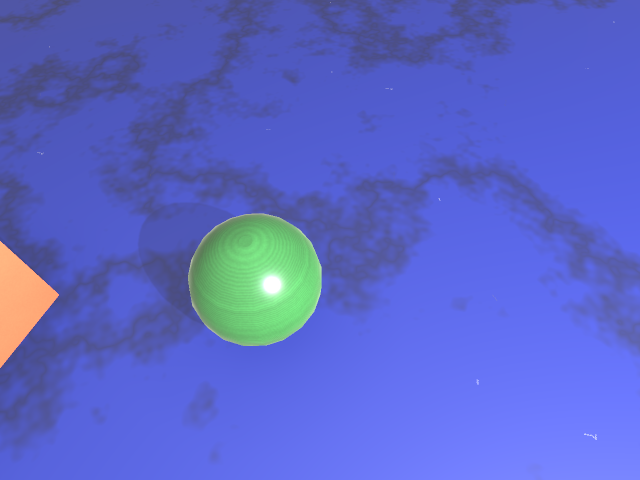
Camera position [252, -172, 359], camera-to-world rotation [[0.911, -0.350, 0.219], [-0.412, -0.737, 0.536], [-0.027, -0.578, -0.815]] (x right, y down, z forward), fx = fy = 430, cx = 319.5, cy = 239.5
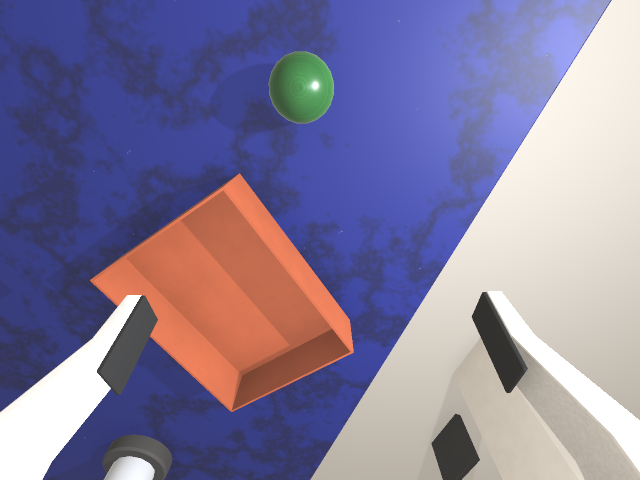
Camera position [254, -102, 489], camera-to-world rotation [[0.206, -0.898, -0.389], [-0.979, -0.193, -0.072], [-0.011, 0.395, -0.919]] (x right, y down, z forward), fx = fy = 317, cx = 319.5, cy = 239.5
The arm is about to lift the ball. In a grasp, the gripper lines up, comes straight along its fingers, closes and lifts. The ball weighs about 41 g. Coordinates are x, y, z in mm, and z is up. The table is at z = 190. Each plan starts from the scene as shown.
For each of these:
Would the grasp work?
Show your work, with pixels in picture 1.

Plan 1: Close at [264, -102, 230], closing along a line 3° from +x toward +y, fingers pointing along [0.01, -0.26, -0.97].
Open fingertips: [126, 367] and [404, 239]
Their height above the table: 40 mm
Way in: clear.
The fingers overlap it by 10 mm from their tips.
They meet a corner or a slope.
That's too steep for friction to hold.
Answer: No.

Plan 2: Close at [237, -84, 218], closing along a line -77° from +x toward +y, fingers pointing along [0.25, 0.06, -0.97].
Open fingertips: [138, 216] and [270, 417]
Their height above the table: 28 mm
Way in: clear.
The fingers overlap it by 10 mm from their tips.
They only catch its edge, so the first finger pushes it aside.
Answer: No.

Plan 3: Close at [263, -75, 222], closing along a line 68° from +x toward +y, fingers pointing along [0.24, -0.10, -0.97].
Open fingertips: [257, 158] and [244, 384]
Their height above the table: 32 mm
Way in: clear.
The fingers overlap it by 19 mm from their tips.
Width at the pads: 48 mm
Once gripped, the pads press on it about 10° from head-on.
Weight: about 41 g
Center of mass: [256, 279]
The pads can hold that.
Answer: Yes.
